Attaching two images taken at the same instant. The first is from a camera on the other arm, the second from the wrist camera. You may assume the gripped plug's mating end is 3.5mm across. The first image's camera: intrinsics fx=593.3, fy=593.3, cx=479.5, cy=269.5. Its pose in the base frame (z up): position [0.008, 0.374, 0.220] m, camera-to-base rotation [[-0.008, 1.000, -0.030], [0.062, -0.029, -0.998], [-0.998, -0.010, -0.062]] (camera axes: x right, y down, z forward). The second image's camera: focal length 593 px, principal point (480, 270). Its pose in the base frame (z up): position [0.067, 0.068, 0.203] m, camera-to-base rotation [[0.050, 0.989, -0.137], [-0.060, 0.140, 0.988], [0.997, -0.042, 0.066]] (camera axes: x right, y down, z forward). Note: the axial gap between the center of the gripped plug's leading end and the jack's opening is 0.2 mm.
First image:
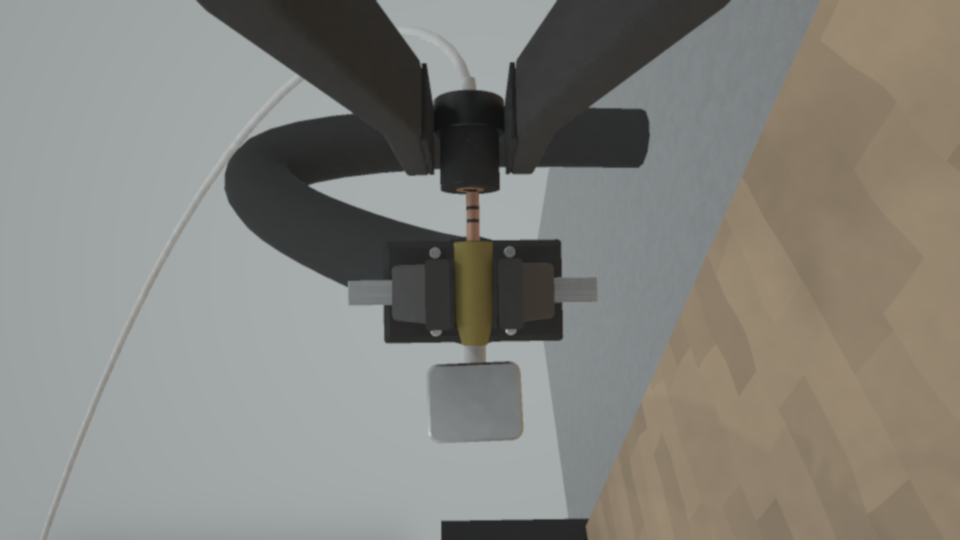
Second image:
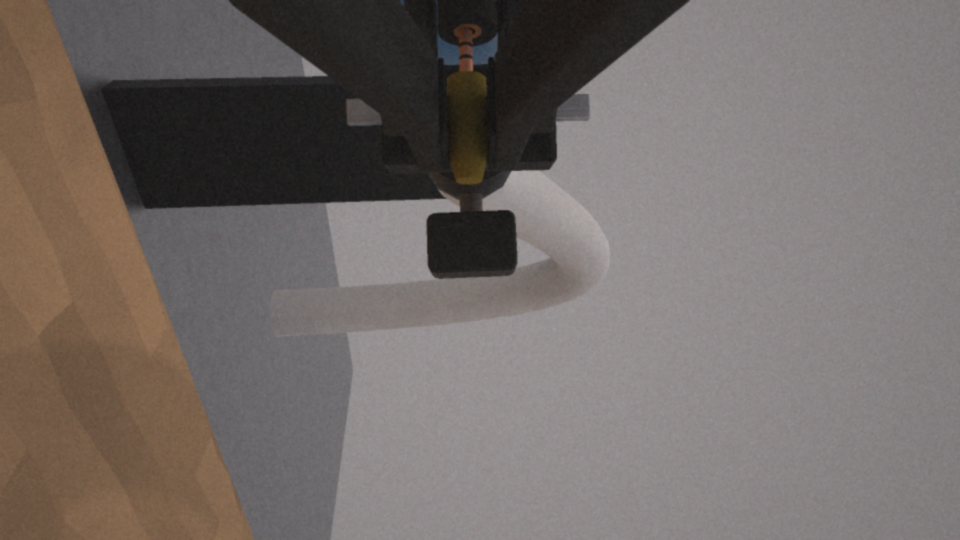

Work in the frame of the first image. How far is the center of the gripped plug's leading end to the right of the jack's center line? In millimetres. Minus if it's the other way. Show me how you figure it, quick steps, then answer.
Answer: Leading end at (472, 190), jack at (470, 189)
Gap along the axis ≈ 0.2 mm
Pushed straight in, it lands at (472, 190)
Its miss has a component of 2.3 px to the right
Scale that way ≈ 3.73 px/mm
Offset = 2.3 / 3.73 = 0.6 mm
So: 0.6
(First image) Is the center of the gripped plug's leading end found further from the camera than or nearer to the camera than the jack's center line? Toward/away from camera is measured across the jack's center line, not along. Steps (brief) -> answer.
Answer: The first image: leading end at (472, 190), jack at (470, 189)
The second image: leading end at (465, 30), jack at (467, 31)
Let g be the gap along the axis, d the offset away from the first image's camera, and s the offset to the right in the first image
s ≈ 0.6 mm
In the first image it looks 0.3 mm out along the axis: 0.99 g + 0.16 d = 0.3
In the second image it looks -0.3 mm out along the axis: 0.87 g - 0.5 d = -0.3
Solving: g = 0.2 mm, d = 0.9 mm
So: Further
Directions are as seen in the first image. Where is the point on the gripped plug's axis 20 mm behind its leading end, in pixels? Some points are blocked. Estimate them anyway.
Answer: (473, 265)
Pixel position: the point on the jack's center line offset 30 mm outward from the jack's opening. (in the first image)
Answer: (471, 302)
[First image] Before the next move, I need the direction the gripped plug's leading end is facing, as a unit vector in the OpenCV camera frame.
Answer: [-0.02, -1.00, 0.03]
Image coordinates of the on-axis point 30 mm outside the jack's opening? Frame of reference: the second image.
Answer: (470, 139)
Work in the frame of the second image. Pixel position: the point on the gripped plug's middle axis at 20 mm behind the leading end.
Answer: (467, 101)
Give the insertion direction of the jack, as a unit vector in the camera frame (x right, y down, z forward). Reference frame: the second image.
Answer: [-0.03, -0.99, 0.14]
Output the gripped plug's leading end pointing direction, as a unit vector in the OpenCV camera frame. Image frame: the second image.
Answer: [-0.03, -0.99, 0.14]
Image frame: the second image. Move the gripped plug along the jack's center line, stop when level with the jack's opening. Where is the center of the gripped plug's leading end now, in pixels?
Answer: (465, 29)
